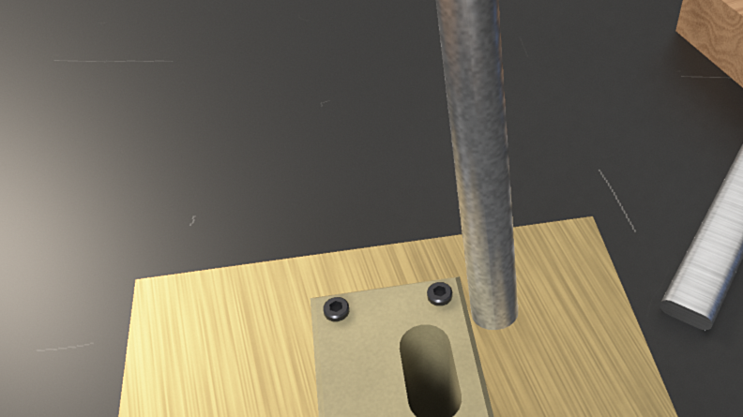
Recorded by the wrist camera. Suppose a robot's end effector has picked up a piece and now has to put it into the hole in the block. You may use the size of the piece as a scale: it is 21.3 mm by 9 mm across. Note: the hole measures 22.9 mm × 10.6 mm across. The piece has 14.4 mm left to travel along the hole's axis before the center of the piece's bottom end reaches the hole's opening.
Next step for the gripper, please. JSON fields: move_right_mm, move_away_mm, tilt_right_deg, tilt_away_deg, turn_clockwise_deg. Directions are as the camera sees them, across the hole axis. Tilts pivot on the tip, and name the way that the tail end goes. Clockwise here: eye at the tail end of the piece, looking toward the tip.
{"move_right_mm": -12.5, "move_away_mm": -9.8, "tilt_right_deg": 6, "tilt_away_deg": -7, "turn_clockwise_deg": -10}
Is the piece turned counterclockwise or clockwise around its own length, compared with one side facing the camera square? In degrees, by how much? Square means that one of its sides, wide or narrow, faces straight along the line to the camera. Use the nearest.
Clockwise, 1°
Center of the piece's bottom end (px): x=493, y=289
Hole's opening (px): x=429, y=371
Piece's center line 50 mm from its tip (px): x=474, y=68
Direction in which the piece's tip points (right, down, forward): [0.09, 0.81, 0.58]
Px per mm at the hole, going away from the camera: 4.3
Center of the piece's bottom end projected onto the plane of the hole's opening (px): x=491, y=331
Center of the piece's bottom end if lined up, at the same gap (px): x=428, y=329
